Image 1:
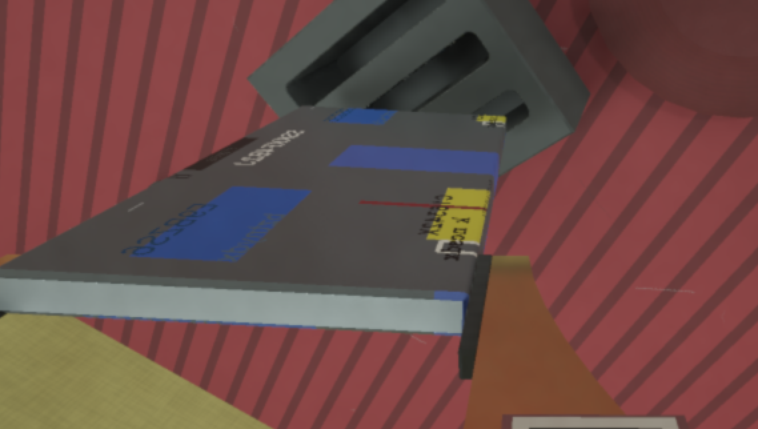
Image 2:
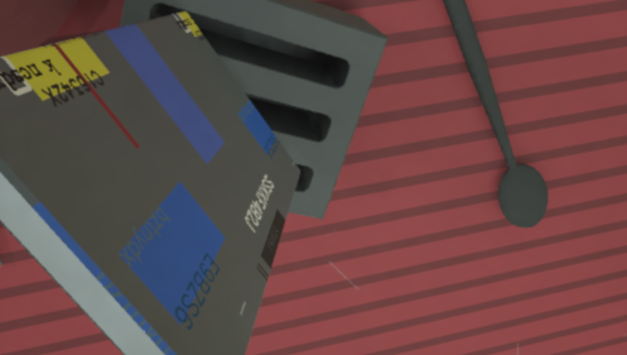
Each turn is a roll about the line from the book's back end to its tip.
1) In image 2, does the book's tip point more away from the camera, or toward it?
away

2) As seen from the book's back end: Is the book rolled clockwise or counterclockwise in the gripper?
clockwise

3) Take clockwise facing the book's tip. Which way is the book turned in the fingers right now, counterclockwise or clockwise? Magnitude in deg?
counterclockwise, 3°
